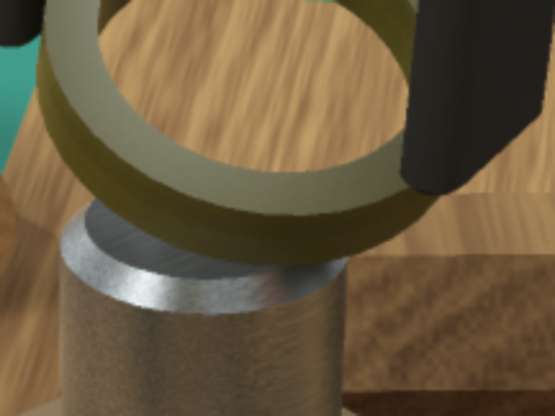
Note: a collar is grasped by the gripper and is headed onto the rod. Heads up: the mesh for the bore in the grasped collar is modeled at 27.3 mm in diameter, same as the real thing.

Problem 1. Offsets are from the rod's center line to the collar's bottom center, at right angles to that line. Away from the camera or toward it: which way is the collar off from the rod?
away

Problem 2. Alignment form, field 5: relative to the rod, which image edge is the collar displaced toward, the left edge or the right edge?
Right edge

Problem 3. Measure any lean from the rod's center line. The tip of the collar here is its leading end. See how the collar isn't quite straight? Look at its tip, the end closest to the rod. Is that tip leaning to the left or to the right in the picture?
Left

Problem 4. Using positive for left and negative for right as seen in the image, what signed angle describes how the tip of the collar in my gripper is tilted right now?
8.0°

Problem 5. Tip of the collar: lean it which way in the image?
Right

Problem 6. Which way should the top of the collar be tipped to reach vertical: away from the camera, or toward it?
away
